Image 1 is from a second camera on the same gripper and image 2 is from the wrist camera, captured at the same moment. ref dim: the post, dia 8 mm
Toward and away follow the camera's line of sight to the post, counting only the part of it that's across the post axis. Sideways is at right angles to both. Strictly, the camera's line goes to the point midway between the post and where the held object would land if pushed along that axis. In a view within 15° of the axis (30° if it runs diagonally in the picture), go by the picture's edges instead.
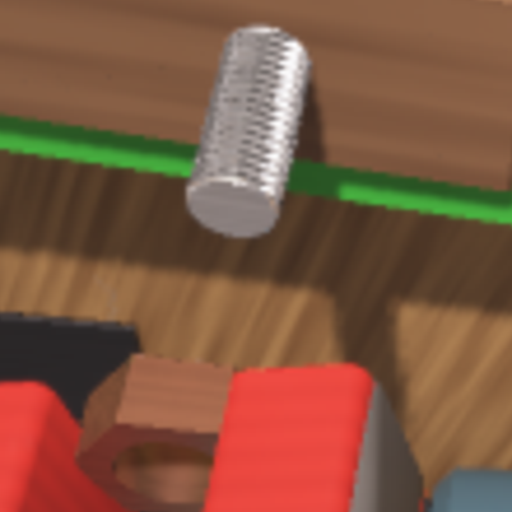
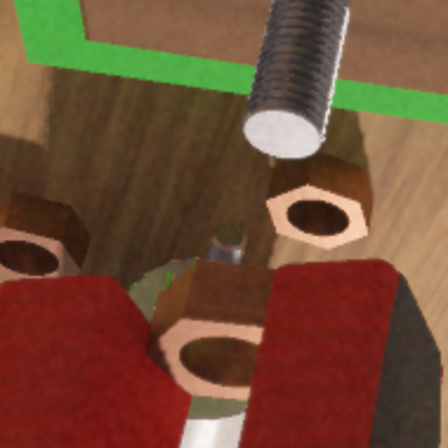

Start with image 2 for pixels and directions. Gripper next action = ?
It's lined up and straight, so push it straight on.
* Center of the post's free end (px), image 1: (232, 209)
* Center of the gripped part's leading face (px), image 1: (188, 404)
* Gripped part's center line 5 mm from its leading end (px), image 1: (176, 455)
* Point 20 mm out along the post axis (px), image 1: (190, 392)
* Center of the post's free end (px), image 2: (282, 135)
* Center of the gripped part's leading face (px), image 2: (244, 302)
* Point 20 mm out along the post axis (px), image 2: (246, 293)
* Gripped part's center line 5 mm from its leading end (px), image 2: (234, 346)
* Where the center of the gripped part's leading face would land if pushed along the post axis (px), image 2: (281, 134)
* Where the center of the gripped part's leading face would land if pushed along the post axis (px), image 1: (233, 210)
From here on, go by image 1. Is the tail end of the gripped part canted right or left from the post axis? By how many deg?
0°
